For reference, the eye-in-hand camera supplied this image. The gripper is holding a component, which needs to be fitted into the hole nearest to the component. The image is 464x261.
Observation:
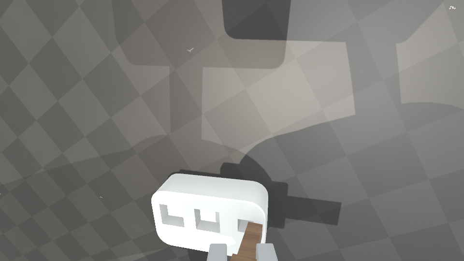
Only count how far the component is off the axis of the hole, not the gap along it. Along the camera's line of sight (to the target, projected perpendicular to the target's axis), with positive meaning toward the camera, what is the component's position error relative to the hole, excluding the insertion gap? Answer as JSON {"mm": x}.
{"mm": 2.1}
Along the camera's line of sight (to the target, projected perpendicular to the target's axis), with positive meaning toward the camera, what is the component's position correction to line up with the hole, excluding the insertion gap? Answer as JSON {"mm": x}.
{"mm": -2.1}
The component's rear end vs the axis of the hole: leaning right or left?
left
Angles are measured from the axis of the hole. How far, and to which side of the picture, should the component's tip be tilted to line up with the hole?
4.4° to the left
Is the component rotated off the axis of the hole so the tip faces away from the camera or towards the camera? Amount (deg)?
away, 5.5 deg
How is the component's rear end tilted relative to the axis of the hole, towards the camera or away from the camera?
towards
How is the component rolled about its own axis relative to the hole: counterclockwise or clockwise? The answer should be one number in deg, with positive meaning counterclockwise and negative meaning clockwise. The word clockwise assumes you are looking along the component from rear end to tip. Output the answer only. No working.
-0.9
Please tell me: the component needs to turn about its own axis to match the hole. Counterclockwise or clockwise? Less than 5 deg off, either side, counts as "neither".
neither
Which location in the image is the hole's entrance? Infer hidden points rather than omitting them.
(245, 226)
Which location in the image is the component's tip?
(255, 229)
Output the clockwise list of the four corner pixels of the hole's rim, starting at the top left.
(237, 219), (253, 221), (253, 234), (237, 231)
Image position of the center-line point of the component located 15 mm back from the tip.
(248, 251)
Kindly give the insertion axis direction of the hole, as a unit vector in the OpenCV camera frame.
[0.22, -0.33, 0.92]
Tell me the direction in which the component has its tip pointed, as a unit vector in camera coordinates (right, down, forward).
[0.28, -0.22, 0.93]
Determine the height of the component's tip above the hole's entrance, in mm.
2.1 mm
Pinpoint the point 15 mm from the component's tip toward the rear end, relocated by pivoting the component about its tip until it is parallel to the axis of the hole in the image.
(250, 255)
